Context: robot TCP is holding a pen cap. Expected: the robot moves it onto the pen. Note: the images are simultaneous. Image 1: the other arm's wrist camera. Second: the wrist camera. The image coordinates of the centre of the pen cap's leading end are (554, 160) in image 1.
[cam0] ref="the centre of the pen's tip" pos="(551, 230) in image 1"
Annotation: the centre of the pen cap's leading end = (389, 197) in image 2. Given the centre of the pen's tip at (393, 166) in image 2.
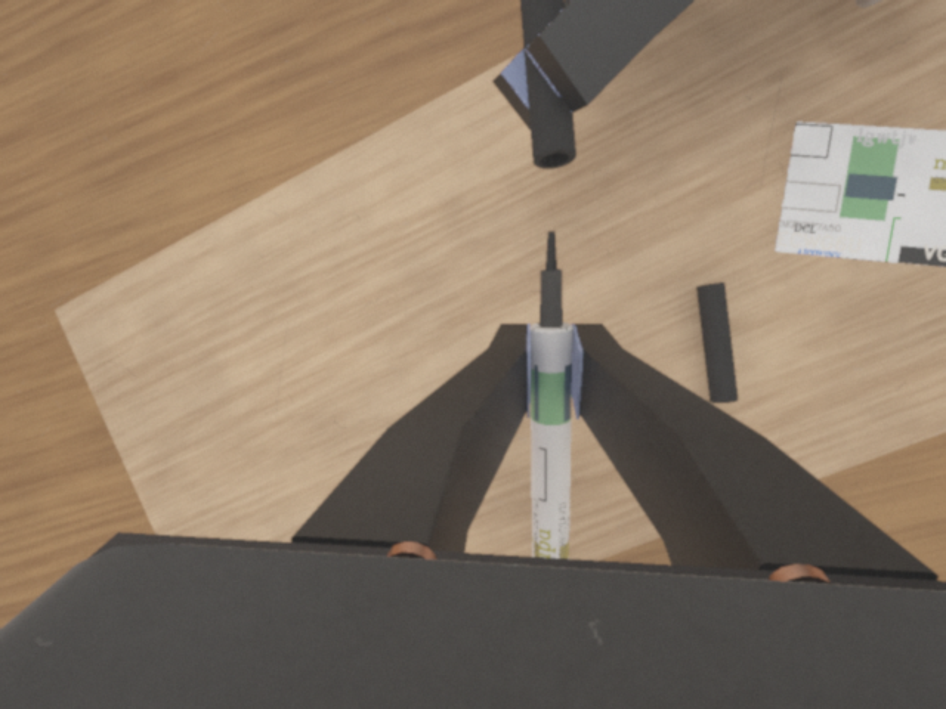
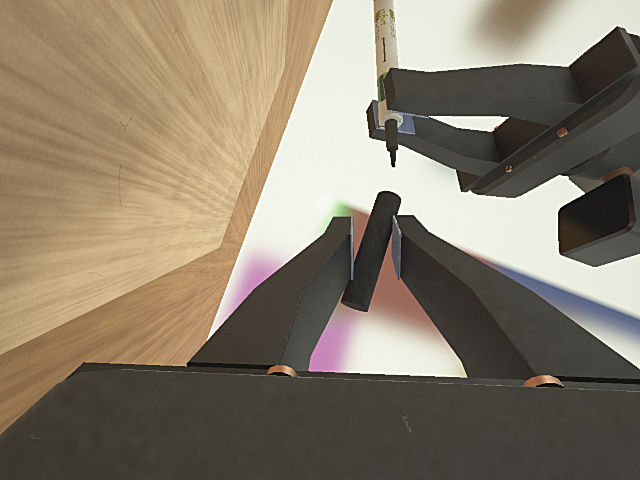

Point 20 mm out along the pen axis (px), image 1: (551, 146)
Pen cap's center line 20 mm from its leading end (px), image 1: (548, 83)
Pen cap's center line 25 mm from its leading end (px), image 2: (373, 247)
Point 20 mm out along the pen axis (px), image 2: (396, 205)
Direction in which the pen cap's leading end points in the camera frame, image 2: [0.35, -0.88, 0.34]
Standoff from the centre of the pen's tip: 17.3 mm
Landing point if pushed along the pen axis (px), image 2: (387, 164)
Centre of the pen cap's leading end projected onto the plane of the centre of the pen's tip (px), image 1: (554, 230)
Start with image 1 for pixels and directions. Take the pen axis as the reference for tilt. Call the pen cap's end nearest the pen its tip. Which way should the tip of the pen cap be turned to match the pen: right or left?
Left
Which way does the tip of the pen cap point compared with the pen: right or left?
Right
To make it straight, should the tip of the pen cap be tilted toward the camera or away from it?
The tip should be tilted 18° away from the camera.
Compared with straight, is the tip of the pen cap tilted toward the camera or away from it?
The tip is tilted 18° toward the camera.
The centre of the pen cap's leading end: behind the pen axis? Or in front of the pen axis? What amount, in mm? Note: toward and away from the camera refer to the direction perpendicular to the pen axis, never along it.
3.6 mm behind
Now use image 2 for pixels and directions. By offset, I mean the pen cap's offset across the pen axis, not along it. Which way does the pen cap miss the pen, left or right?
left
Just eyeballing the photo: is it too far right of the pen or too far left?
It's too far left.
